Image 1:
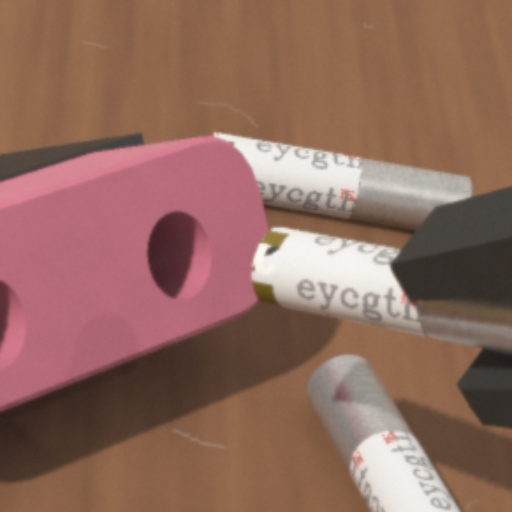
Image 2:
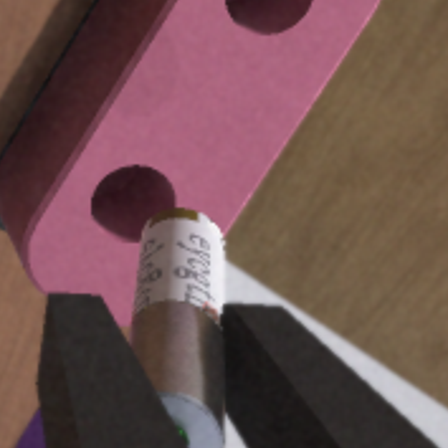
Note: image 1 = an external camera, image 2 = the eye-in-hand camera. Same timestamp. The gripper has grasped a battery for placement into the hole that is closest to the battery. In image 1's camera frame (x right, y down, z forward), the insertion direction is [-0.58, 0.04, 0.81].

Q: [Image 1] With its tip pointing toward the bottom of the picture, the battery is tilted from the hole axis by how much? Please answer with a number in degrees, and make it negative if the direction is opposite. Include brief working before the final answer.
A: Tip at (269, 264)
30 mm back along its center line: (473, 304)
If it were straight, that would be at (444, 250)
The difference has a component of 57.5 px toward the bottom of the picture
At about 7.86 px/mm, that's 57.5 / 7.86 = 7.3 mm
Its rear end leans asin(7.3 / 30) = 14° that way, so its tip points toward the top of the picture
Answer: -14

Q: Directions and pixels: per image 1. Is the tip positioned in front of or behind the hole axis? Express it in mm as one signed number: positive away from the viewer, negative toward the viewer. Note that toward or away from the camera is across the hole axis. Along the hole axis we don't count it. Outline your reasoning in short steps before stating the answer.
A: Image 1: tip at (269, 264), hole at (179, 255)
Image 2: tip at (182, 242), hole at (133, 204)
Let g be the gap along the axis, d the offset away from image 1's camera, and s the offset downward in image 1
s ≈ 2.4 mm
In image 1 it looks 12.0 mm out along the axis: 0.7 g + 0.71 d = 12.0
In image 2 it looks 2.5 mm across the axis (right is positive): -0.96 d - 0.28 s = 2.5
Solving: g = 20.5 mm, d = -3.3 mm
Answer: -3.3

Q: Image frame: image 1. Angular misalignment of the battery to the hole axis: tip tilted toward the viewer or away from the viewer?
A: Toward
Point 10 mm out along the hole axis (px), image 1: (229, 250)
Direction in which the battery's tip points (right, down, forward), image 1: [-0.76, -0.19, 0.62]
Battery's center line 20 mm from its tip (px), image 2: (177, 318)
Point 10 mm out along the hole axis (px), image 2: (154, 234)
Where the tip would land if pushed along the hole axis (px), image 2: (136, 179)
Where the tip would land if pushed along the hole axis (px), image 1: (164, 273)
